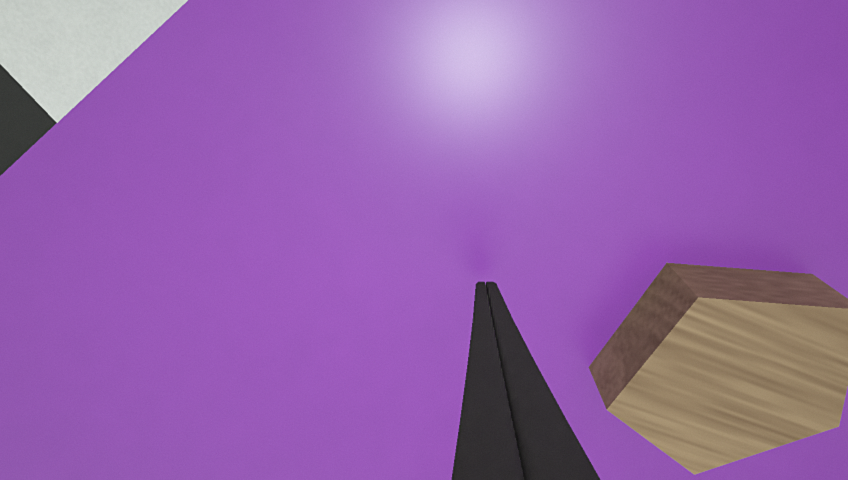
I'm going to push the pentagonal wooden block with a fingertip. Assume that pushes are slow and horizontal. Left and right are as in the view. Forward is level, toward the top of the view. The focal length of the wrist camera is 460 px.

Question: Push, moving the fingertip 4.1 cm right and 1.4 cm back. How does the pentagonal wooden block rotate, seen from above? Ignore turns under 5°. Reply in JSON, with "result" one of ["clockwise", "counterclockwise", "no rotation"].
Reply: {"result": "no rotation"}

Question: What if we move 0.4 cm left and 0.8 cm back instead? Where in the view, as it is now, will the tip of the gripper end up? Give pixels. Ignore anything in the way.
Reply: [466, 316]
